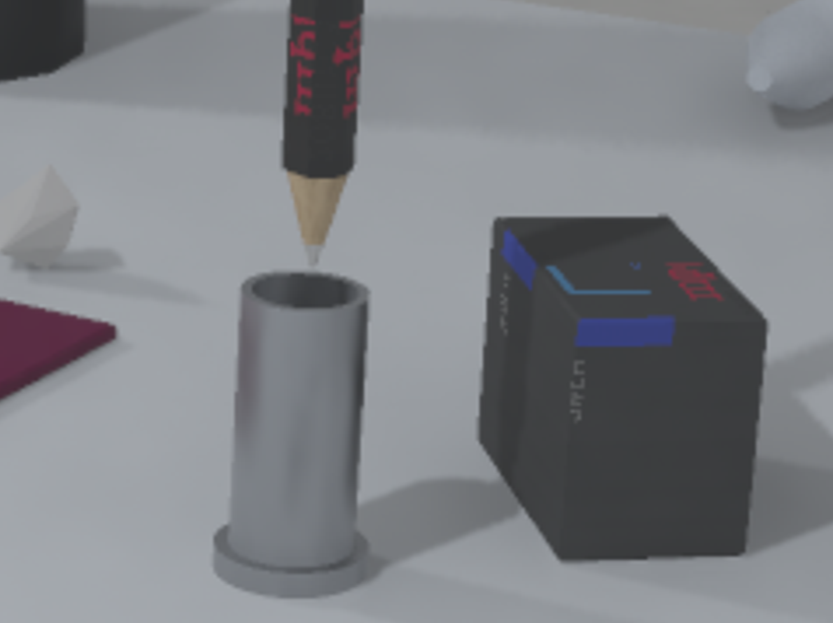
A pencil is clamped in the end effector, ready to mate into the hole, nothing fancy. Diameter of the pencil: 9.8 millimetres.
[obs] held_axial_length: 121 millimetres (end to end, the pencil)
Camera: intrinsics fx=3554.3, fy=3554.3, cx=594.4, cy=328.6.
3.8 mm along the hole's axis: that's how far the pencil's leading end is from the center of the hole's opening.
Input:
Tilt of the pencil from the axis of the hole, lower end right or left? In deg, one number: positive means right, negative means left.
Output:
0

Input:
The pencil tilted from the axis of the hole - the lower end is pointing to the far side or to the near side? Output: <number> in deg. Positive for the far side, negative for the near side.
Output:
0

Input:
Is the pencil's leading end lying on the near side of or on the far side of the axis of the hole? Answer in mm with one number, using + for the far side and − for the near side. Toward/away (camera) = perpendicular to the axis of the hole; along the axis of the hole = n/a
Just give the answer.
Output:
-1

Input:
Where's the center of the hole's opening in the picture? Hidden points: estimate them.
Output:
(305, 290)

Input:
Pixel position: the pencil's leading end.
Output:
(312, 266)

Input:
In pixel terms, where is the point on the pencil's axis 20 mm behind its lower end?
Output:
(320, 121)

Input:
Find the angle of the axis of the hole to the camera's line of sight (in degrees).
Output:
71 degrees

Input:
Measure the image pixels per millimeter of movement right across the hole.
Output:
7.5

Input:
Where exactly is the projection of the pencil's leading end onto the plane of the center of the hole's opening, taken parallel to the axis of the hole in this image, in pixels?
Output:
(310, 292)
